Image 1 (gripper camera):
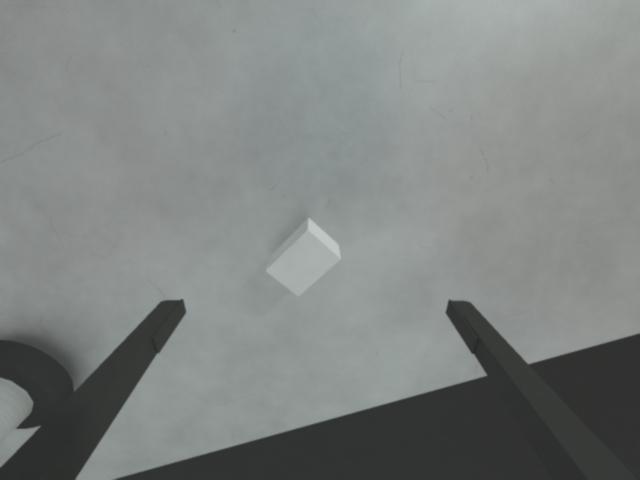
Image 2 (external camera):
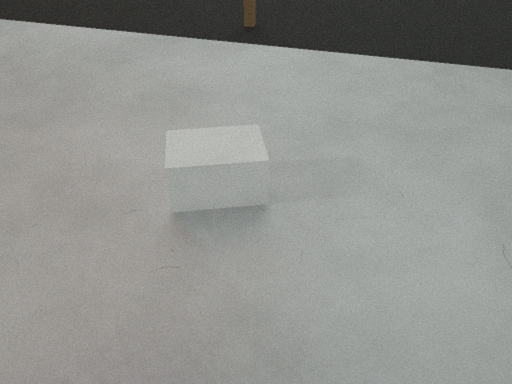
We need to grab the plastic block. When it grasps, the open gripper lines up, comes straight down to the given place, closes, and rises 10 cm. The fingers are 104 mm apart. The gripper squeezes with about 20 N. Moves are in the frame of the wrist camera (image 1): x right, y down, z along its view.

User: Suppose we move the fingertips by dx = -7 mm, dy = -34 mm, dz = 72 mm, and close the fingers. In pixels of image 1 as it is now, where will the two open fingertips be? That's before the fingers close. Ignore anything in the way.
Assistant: (227, 227) and (386, 228)

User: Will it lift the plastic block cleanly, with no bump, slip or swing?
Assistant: No.

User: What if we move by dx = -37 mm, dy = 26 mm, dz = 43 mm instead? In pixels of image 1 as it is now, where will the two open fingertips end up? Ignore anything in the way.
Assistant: (155, 334) and (345, 335)

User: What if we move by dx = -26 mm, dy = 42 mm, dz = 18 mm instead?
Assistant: (147, 388) and (372, 388)

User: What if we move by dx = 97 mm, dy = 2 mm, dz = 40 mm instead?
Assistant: (400, 292) and (592, 293)

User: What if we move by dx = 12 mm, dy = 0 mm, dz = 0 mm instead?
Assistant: (214, 305) and (476, 306)

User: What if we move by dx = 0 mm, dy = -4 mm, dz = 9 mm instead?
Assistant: (195, 291) and (437, 292)

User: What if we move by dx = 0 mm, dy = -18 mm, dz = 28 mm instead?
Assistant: (212, 256) and (421, 257)
